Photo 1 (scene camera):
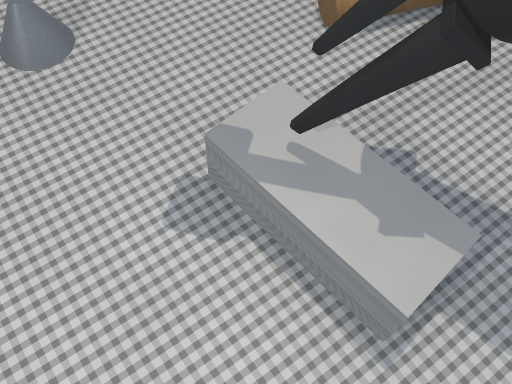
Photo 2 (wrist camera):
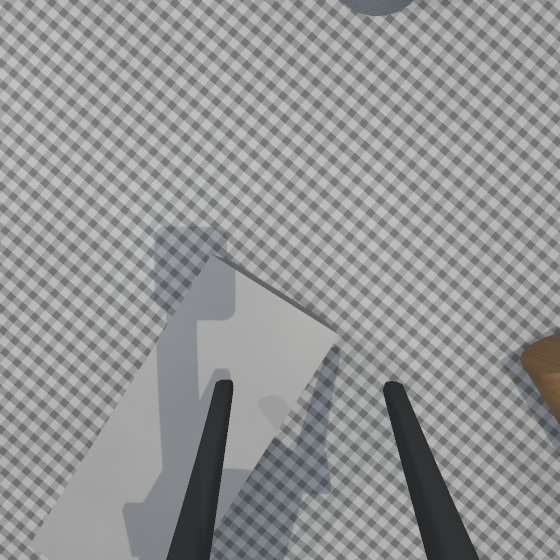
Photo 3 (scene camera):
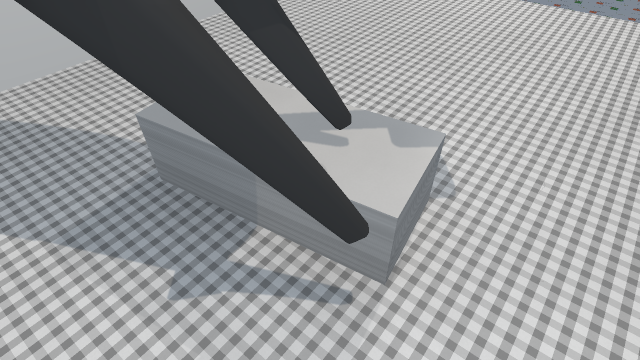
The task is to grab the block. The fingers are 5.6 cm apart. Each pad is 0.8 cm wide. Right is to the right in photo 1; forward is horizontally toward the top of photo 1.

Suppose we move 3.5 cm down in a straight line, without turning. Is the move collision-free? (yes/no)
no
